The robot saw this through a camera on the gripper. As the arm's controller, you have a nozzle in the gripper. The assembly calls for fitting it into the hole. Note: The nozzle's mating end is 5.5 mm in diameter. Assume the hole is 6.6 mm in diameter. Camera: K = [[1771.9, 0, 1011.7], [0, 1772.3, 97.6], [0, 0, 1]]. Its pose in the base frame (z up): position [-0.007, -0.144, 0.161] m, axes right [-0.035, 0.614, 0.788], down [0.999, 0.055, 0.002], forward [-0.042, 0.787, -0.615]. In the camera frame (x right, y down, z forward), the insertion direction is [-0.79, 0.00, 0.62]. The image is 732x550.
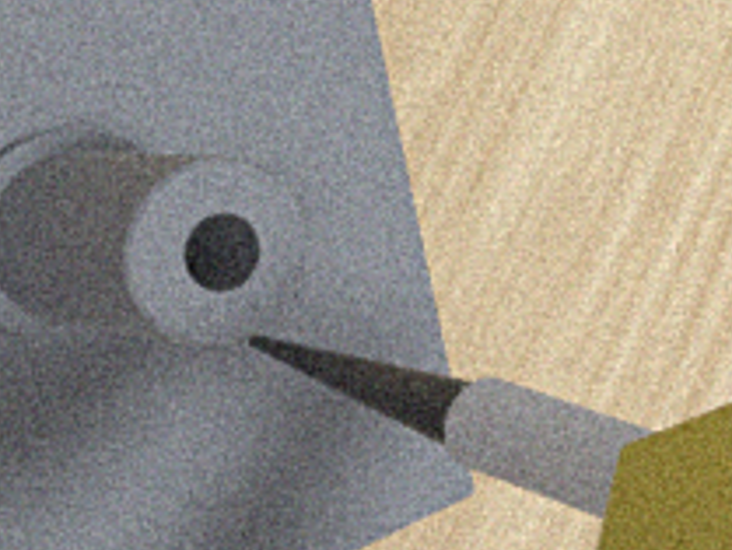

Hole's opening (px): [222, 252]
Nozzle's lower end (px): [254, 340]
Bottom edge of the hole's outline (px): [214, 291]
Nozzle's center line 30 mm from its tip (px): [518, 435]
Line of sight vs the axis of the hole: 28 degrees
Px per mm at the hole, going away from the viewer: 11.5
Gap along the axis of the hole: 2 mm
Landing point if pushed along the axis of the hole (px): [243, 338]
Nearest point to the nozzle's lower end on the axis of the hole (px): [233, 253]

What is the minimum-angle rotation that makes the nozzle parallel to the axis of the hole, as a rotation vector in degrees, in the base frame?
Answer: [10, -9, 0]

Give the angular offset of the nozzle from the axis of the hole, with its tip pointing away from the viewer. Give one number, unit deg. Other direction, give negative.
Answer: -11

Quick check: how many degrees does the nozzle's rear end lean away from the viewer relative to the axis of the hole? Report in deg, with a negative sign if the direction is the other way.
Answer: 11

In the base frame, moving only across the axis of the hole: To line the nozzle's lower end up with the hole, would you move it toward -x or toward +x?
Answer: -x

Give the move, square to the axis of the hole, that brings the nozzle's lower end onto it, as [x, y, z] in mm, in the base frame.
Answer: [-7.3, -2.2, 0.0]

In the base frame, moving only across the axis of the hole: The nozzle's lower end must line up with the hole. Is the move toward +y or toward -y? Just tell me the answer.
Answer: -y

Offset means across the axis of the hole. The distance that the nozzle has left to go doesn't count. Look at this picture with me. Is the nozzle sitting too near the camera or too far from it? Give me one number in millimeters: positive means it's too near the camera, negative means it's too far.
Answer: -3 mm

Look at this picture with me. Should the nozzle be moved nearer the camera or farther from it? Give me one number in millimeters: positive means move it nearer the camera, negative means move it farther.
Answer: +3 mm

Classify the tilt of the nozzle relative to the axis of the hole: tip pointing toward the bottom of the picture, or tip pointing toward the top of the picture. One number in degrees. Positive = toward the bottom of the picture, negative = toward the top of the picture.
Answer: -8

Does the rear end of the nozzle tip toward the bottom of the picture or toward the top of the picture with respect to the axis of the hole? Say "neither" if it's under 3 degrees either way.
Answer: Down
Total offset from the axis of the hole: 8 mm
